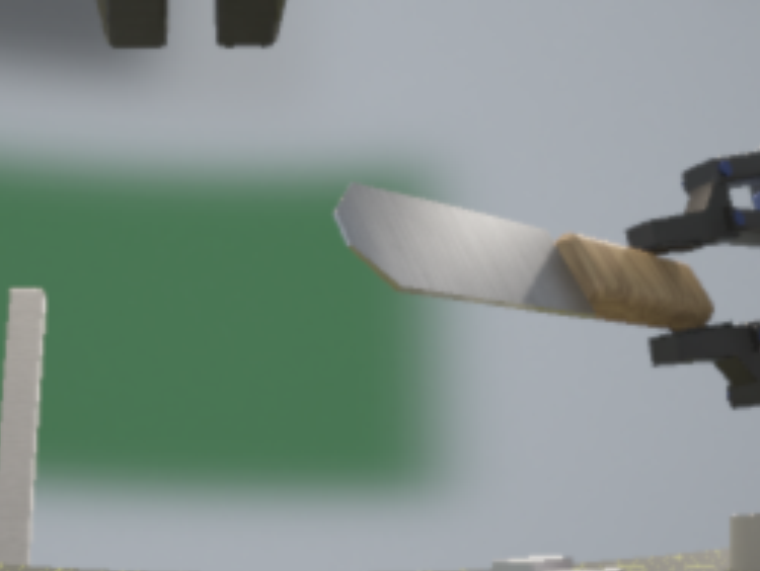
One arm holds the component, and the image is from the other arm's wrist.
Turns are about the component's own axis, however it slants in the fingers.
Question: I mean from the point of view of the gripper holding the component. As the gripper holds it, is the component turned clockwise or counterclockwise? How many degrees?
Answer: 25 deg clockwise
